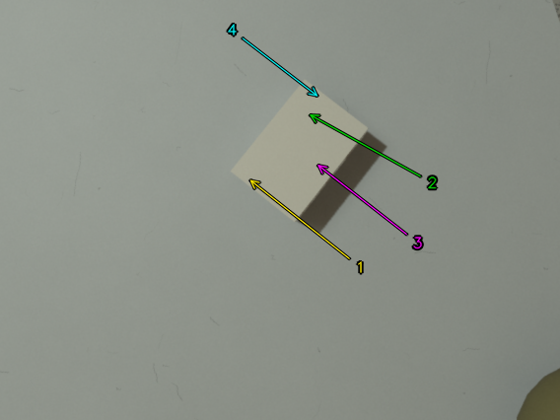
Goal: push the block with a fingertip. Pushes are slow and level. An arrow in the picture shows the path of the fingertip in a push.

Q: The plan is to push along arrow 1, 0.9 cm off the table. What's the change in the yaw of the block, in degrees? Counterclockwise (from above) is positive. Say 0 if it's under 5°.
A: -52

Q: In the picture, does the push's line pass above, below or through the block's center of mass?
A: Below it

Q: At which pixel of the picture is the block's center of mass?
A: [300, 152]

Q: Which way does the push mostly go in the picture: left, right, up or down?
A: left

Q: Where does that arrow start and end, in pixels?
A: From [349, 258] to [250, 180]
